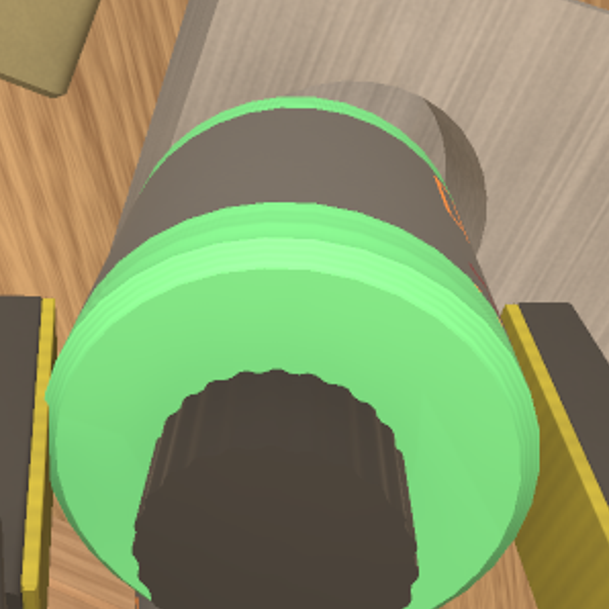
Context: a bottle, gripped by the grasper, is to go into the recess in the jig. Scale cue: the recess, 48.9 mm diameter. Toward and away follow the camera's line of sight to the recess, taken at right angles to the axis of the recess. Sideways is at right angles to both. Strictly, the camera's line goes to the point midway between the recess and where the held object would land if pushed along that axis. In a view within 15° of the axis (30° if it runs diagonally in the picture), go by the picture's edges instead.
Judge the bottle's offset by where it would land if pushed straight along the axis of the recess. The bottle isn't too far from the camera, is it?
No, it isn't.
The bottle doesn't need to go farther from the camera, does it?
Yes, it does.
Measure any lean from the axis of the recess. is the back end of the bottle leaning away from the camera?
no
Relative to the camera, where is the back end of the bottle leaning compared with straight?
Toward the camera
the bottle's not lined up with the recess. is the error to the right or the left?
to the left
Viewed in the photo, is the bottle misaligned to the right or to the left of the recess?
Left
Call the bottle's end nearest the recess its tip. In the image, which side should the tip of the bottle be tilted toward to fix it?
Left
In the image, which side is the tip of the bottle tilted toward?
Right
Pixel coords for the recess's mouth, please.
(333, 232)
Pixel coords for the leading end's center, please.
(288, 253)
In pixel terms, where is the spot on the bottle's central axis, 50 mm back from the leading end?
(277, 446)
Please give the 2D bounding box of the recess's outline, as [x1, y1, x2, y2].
[183, 82, 486, 360]
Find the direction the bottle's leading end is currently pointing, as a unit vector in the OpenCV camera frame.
[0.20, -0.46, 0.87]
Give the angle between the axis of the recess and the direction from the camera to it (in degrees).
27°
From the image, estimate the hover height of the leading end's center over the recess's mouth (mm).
11.5 mm
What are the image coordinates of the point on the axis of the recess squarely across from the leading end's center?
(350, 262)
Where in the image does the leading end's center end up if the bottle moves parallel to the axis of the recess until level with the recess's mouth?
(275, 223)
